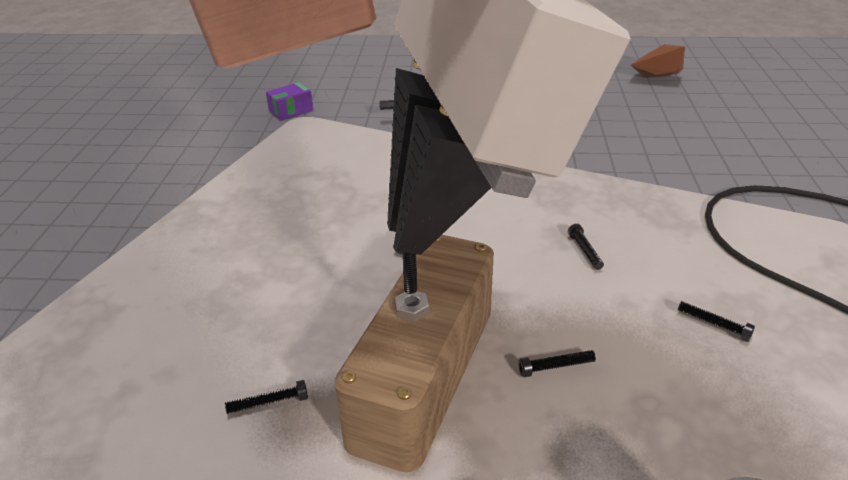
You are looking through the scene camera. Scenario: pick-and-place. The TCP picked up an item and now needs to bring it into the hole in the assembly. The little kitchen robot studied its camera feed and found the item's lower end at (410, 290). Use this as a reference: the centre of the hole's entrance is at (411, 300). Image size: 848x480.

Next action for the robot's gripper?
It's lined up and straight, so guide it straight in.
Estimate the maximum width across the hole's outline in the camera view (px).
16
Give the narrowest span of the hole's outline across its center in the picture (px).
11
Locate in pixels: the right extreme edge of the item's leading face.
(417, 289)
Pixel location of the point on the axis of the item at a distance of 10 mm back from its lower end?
(409, 268)
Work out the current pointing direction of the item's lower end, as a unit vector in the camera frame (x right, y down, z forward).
[0.02, 0.80, 0.60]
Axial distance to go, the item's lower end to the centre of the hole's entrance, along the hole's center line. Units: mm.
5 mm
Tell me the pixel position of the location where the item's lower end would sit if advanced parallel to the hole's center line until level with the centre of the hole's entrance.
(411, 300)
